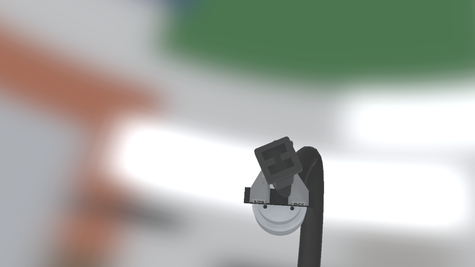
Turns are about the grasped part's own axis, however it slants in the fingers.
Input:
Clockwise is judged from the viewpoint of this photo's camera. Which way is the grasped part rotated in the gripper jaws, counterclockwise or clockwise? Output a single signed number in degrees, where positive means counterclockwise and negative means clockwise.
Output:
26
